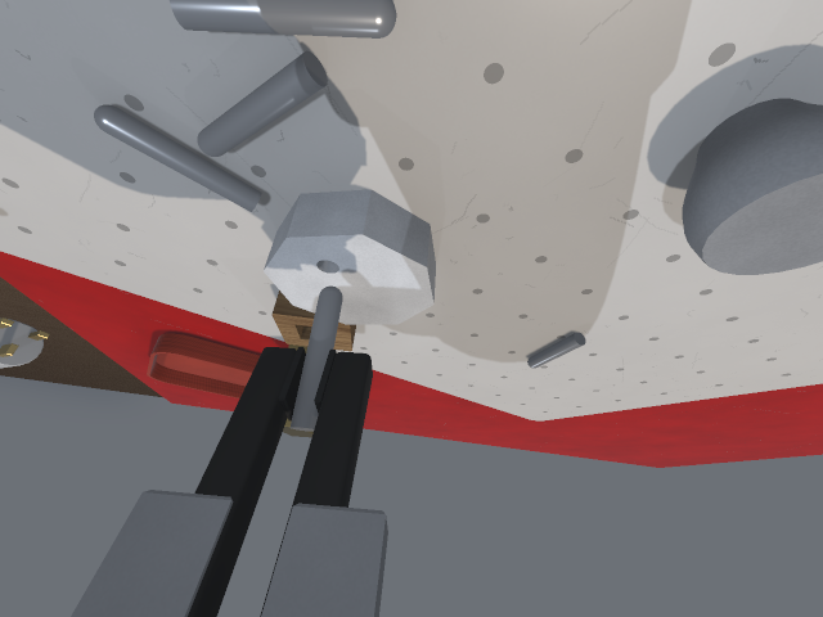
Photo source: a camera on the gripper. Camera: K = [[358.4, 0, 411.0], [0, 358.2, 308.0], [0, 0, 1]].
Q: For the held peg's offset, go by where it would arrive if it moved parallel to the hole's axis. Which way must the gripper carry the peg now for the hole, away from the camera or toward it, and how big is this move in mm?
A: Away from the camera, 4.6 mm.
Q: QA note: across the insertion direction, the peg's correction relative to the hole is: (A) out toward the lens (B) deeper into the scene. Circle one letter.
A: B
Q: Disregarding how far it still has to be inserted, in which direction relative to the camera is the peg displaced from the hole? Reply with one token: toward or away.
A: toward
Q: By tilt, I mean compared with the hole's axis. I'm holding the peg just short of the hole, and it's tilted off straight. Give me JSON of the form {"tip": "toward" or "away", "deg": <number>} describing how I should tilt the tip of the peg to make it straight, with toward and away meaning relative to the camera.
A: {"tip": "away", "deg": 3}
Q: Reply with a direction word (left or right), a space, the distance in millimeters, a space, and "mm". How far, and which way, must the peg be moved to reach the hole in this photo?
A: left 3.5 mm
